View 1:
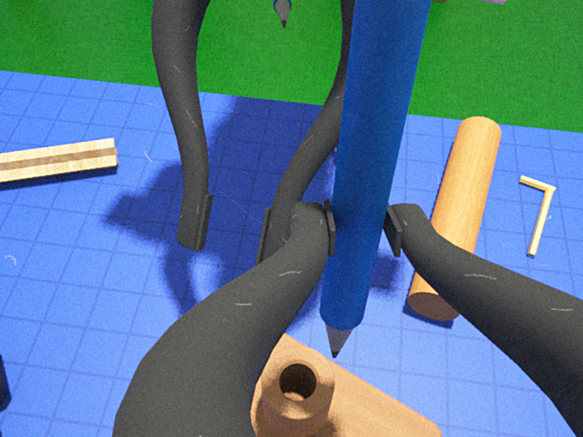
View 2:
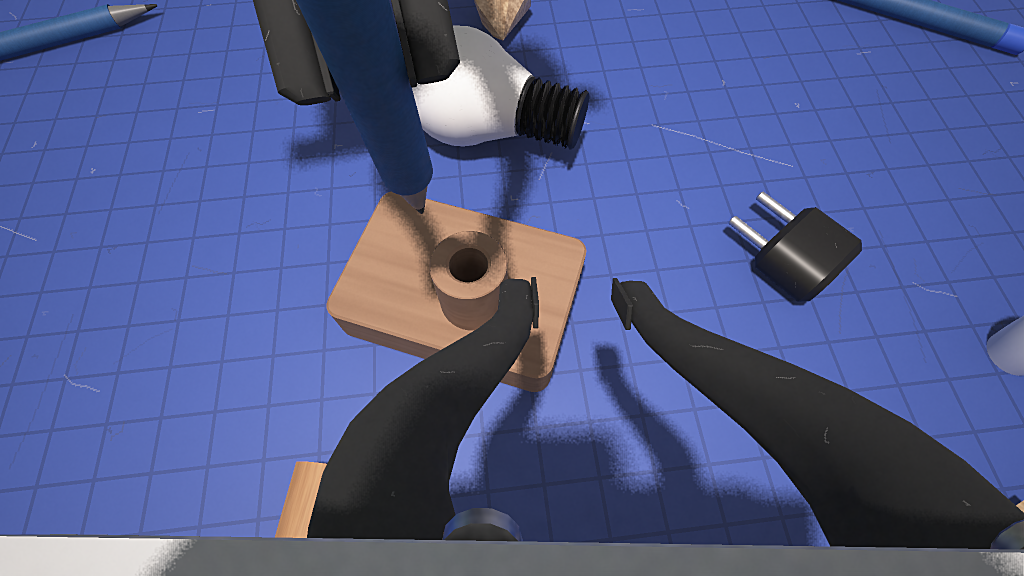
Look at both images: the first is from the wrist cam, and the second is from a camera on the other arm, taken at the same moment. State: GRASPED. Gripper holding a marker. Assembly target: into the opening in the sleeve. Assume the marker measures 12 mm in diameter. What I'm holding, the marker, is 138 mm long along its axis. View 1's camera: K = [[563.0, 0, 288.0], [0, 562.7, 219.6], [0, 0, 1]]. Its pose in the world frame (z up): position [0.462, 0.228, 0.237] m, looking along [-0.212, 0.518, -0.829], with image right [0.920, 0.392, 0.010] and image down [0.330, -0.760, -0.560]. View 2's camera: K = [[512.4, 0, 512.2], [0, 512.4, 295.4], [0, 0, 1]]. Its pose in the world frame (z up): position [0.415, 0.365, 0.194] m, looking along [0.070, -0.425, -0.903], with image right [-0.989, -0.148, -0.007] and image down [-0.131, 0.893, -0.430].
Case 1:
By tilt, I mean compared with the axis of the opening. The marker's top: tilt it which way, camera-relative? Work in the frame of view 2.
Away from the camera.

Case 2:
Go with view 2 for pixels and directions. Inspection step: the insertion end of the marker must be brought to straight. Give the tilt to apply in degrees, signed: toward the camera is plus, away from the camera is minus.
11°

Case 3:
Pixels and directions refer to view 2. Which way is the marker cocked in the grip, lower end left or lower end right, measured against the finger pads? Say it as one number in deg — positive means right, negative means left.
1
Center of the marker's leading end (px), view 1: (334,356)
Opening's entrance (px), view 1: (297,380)
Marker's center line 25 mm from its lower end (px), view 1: (342,306)
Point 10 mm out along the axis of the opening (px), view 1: (298,370)
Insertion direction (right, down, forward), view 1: [-0.01, 0.56, 0.83]
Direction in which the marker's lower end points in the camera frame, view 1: [-0.03, 0.71, 0.71]
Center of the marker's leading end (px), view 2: (421,211)
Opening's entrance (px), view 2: (468,263)
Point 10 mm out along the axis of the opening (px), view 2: (465,247)
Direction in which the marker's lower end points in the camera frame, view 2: [-0.02, 0.25, 0.97]
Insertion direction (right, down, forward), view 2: [0.01, 0.43, 0.90]
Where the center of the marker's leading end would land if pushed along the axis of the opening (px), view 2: (436,264)
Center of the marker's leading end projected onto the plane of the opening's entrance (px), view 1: (327,387)
